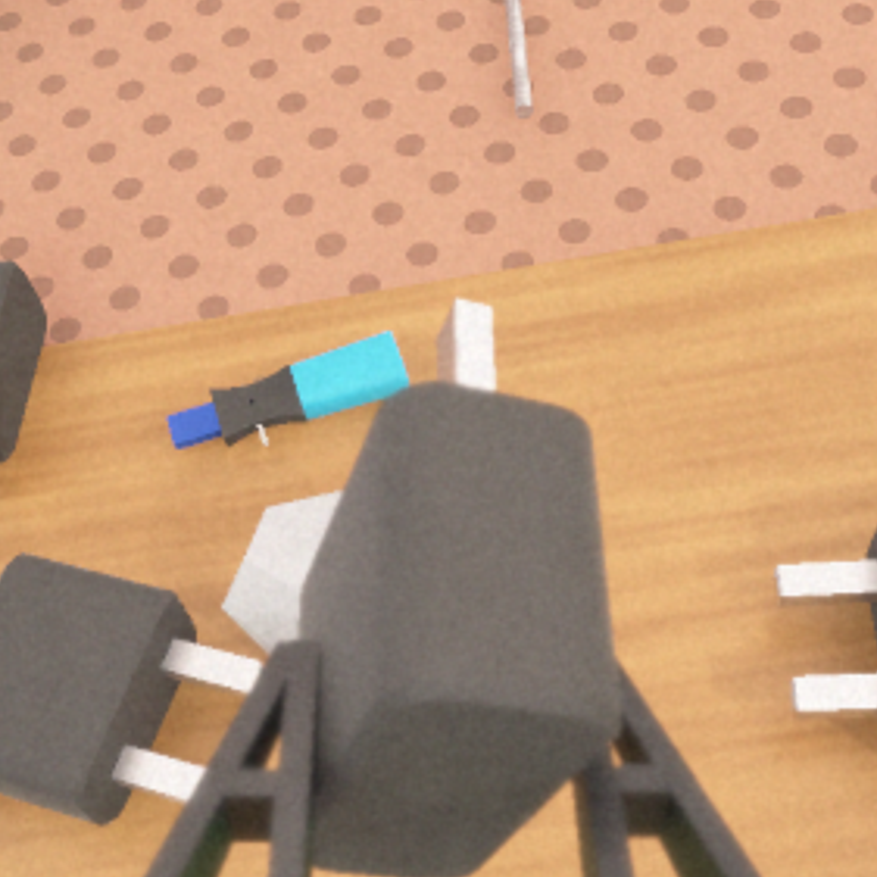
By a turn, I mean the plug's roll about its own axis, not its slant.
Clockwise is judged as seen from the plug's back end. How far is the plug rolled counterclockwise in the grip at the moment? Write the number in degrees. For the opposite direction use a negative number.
-18
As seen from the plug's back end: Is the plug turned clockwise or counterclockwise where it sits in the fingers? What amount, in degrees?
clockwise, 18°
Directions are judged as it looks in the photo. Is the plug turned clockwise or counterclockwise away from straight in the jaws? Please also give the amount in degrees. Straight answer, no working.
clockwise, 18°
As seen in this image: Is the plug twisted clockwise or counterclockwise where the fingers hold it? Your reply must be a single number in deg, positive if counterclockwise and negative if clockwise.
-18
